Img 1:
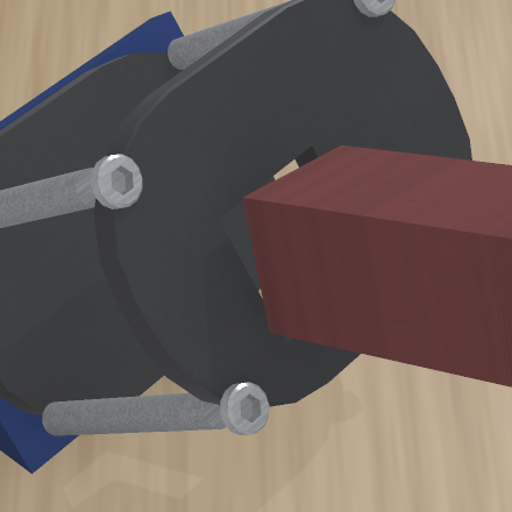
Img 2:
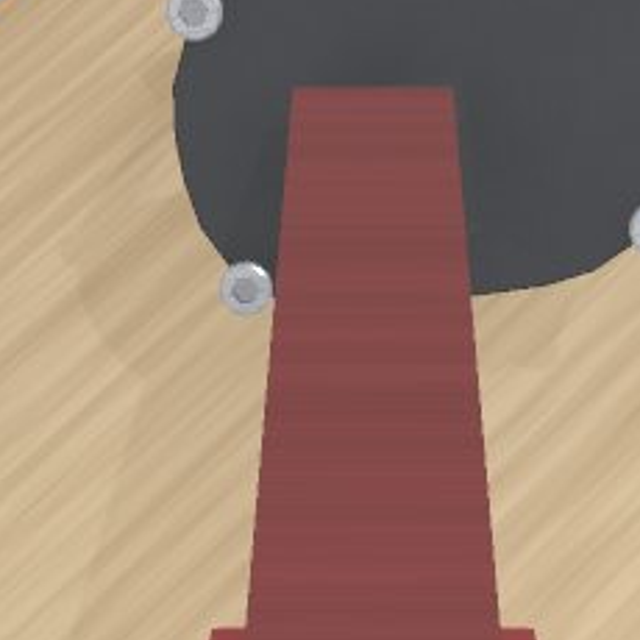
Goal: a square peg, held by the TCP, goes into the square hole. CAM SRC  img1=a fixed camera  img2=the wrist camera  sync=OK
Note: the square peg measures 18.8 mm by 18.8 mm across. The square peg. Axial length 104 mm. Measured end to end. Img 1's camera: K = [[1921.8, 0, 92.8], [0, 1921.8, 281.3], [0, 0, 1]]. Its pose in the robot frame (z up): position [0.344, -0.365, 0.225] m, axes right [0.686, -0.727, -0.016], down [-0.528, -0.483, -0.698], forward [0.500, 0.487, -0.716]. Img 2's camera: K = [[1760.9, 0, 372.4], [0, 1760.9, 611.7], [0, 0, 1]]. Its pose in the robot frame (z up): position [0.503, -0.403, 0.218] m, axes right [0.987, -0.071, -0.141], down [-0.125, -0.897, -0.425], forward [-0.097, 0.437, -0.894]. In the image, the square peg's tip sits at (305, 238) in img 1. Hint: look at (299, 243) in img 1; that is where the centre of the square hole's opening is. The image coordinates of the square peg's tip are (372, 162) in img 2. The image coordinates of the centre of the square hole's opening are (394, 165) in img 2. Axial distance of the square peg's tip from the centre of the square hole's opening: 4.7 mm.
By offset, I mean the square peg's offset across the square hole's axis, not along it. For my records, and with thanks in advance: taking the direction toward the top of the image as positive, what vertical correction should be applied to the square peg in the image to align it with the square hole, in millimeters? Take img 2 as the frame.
-1 mm
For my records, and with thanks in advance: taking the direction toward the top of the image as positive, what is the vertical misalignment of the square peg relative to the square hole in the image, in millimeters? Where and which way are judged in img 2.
+1 mm
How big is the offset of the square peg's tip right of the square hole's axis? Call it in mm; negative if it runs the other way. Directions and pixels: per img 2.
-2
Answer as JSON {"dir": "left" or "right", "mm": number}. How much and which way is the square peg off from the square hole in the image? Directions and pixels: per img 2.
{"dir": "left", "mm": 2}
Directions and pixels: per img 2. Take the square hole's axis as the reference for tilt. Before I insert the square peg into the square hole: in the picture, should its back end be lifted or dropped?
Lifted
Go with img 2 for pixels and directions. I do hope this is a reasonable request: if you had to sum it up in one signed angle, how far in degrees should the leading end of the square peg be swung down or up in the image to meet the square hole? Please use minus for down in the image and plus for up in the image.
-15°
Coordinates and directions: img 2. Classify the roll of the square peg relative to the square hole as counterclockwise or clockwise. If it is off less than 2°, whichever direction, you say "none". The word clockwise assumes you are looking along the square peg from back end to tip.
clockwise
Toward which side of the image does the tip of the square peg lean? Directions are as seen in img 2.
Left
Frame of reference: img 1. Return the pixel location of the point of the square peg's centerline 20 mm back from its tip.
(426, 258)
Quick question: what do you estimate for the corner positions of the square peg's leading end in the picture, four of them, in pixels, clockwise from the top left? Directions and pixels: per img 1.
(242, 197), (341, 145), (364, 276), (269, 332)
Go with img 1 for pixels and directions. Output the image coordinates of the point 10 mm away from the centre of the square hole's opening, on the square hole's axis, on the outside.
(349, 235)
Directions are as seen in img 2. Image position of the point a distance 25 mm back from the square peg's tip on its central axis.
(372, 260)
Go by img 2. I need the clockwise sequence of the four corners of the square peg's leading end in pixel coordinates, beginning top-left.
(293, 87), (452, 87), (448, 232), (297, 232)
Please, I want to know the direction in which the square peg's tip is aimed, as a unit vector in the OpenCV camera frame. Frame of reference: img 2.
[0.00, -0.63, 0.78]
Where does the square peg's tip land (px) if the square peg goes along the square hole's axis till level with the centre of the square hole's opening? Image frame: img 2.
(374, 155)
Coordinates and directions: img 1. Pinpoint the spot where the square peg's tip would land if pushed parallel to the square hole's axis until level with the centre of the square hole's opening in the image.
(283, 242)
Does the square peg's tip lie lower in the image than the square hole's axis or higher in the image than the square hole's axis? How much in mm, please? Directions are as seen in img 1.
1 mm higher
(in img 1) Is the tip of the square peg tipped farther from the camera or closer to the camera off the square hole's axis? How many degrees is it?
6° closer
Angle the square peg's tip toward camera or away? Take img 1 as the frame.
away
